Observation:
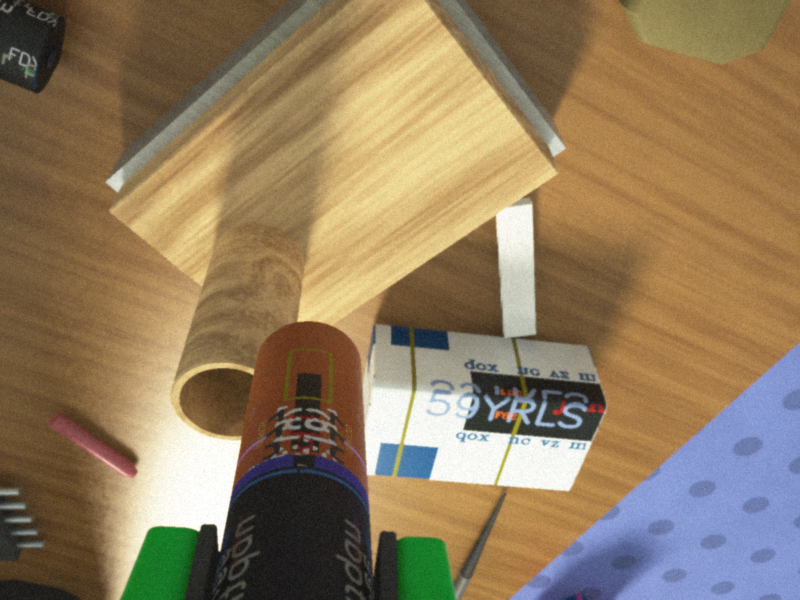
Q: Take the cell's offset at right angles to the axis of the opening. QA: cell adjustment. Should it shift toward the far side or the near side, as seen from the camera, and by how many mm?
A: Far side, 18.5 mm
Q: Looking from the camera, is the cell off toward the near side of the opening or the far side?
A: Near side
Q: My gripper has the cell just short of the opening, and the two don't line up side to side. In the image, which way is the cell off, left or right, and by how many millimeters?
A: Right, 13.3 mm
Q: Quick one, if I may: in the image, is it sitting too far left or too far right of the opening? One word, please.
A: right
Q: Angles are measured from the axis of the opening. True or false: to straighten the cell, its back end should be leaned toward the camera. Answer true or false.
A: false
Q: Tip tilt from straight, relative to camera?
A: 12° away from the camera.
